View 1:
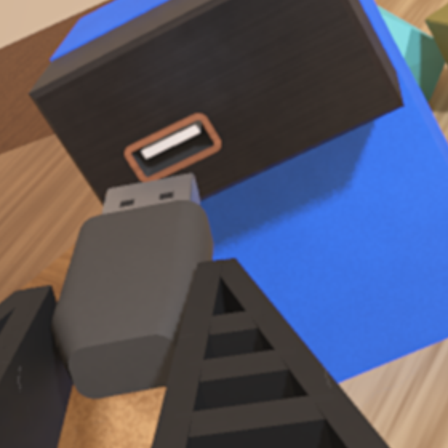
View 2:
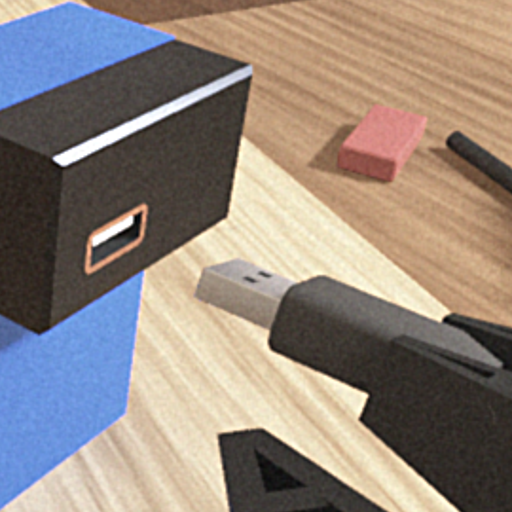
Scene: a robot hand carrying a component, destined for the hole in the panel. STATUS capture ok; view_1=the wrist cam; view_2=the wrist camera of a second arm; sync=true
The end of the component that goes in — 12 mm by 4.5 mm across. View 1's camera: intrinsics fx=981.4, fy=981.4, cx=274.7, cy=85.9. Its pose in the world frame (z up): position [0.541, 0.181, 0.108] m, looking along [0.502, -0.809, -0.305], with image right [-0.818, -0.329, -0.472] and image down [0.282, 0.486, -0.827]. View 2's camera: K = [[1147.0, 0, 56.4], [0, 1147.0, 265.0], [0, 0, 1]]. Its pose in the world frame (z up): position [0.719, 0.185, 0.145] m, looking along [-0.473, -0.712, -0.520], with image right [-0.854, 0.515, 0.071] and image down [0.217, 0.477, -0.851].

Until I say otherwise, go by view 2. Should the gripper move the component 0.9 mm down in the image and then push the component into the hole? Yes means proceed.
No. Tilt the component's tail end 4° toward the camera, pivoting on its tip. Twist it 17° counterclockwise, as seen from its tail end. Then make that move, and guide it straight in.

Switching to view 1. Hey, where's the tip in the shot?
(154, 194)

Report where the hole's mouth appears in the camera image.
(172, 148)

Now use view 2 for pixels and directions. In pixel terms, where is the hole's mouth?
(116, 238)

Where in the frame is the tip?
(215, 276)

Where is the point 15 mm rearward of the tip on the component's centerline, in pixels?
(314, 319)

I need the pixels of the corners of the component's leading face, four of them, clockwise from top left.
(202, 267), (237, 256), (227, 285), (192, 297)

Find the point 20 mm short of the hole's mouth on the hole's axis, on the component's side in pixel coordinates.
(232, 291)

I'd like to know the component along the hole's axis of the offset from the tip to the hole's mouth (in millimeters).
16.9 mm

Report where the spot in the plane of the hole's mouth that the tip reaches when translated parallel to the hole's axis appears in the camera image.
(118, 232)

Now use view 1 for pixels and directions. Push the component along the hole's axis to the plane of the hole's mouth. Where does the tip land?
(170, 143)
